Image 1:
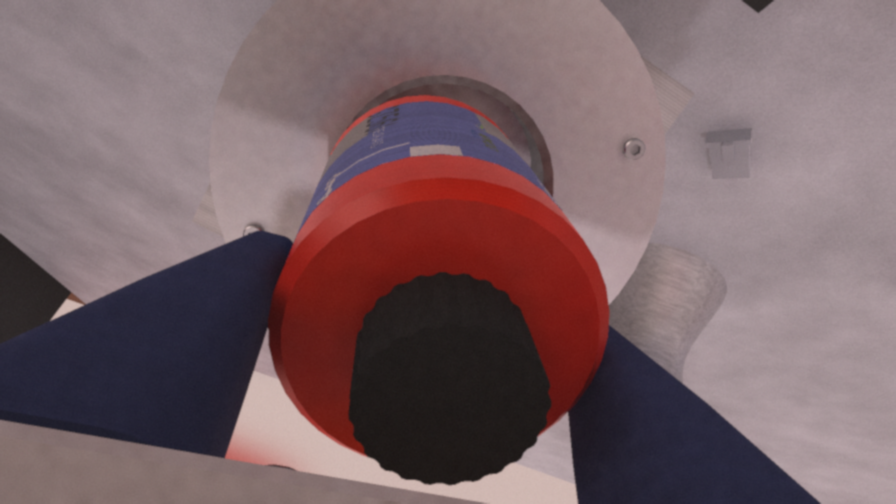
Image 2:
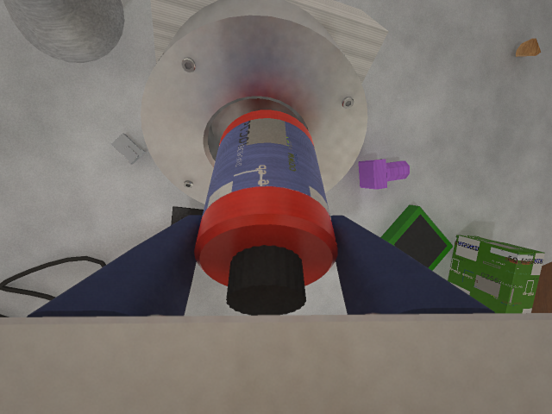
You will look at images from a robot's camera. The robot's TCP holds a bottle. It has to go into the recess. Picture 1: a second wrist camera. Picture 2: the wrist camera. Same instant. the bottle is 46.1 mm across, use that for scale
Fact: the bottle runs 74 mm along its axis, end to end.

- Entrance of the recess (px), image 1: [443, 191]
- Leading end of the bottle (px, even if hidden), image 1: [424, 195]
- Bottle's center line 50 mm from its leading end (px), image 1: [437, 304]
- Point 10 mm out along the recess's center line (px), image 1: [444, 203]
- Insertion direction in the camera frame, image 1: [-0.04, -0.37, 0.93]
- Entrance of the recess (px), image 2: [257, 148]
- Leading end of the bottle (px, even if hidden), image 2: [266, 152]
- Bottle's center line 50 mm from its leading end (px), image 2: [266, 235]
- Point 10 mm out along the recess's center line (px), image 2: [257, 160]
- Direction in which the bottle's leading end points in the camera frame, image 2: [-0.01, -0.73, 0.68]
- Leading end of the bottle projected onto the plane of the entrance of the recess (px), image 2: [266, 146]
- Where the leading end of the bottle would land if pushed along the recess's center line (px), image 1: [424, 189]

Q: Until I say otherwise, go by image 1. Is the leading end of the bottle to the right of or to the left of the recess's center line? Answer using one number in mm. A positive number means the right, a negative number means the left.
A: -5

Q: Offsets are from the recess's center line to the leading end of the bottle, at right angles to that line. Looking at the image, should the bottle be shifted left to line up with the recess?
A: No

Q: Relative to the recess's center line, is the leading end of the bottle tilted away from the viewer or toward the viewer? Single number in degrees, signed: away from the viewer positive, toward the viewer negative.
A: -3

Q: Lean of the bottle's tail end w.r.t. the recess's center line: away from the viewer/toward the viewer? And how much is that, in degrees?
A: Away, 3°

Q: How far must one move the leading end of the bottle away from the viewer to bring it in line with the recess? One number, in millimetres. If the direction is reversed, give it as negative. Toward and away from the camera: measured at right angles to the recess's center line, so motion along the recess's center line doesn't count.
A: +1

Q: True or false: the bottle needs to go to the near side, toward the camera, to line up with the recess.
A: False
